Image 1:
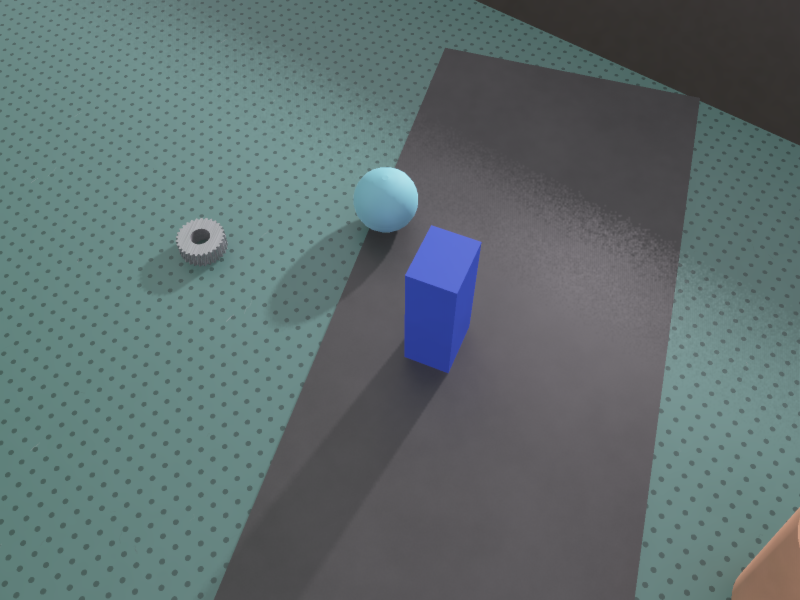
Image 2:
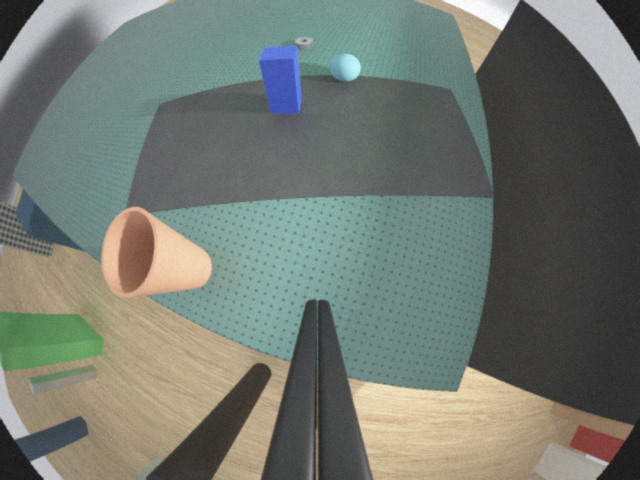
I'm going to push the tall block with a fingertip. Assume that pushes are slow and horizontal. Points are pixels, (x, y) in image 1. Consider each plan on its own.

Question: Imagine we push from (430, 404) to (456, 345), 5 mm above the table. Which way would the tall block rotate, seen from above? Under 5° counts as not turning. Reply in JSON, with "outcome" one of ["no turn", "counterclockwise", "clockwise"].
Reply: {"outcome": "counterclockwise"}

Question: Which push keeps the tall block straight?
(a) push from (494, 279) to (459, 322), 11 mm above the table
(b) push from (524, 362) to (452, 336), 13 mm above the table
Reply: (b)

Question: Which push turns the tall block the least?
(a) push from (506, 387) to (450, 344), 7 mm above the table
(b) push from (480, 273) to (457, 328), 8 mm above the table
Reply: (a)
